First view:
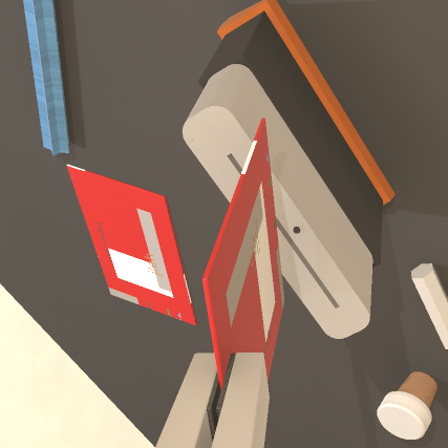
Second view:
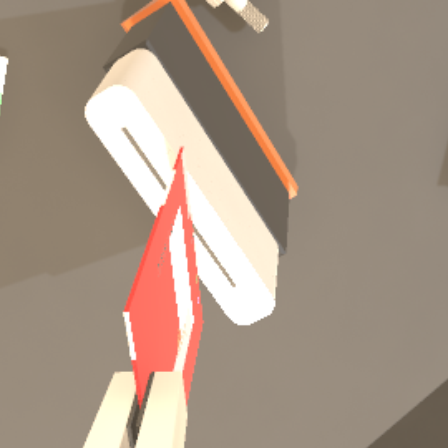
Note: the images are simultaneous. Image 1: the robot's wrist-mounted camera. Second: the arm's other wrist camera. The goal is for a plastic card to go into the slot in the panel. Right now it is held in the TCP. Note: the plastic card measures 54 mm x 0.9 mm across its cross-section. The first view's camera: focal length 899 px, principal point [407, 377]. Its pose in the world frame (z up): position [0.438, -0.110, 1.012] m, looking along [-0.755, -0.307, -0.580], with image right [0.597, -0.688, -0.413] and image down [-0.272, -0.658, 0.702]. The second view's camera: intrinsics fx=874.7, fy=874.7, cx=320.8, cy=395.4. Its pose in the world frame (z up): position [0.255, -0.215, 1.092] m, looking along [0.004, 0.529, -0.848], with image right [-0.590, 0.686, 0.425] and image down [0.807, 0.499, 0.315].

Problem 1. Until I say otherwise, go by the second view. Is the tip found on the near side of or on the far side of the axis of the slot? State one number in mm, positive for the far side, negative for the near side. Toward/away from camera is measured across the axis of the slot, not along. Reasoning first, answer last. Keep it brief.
The second view: tip at [192, 239], slot at [182, 211]
The first view: tip at [274, 214], slot at [286, 235]
Let g be the gap along the axis, d the offset away from the second view's camera, and s the offset to the right in the second view
s ≈ 4.8 mm
In the second view it looks 6.5 mm out along the axis: 0.42 g + 0.91 d - 0.02 s = 6.5
In the first view it looks -4.6 mm out along the axis: 0.46 g - 0.89 d - 0.05 s = -4.6
Solving: g = 2.4 mm, d = 6.1 mm
Answer: 6.1
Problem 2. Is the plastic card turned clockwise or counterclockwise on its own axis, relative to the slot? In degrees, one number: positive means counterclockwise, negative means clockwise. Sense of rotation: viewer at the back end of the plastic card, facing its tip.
-29
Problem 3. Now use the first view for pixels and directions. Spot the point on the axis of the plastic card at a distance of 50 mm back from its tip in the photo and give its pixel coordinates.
[249, 307]
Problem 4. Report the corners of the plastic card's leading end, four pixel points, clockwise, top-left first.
[262, 123], [265, 123], [284, 296], [281, 296]
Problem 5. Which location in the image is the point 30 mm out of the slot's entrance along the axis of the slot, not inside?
[274, 288]
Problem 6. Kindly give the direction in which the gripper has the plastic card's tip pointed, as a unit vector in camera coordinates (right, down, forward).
[-0.01, -0.57, 0.82]
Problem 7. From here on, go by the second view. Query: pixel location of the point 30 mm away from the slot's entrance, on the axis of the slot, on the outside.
[167, 260]
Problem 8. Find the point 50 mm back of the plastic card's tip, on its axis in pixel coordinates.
[168, 333]
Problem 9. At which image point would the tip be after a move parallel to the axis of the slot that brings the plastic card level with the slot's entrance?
[193, 236]
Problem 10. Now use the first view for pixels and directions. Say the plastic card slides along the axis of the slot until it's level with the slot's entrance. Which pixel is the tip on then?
[274, 211]
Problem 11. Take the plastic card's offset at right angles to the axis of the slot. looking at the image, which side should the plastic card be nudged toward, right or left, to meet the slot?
right
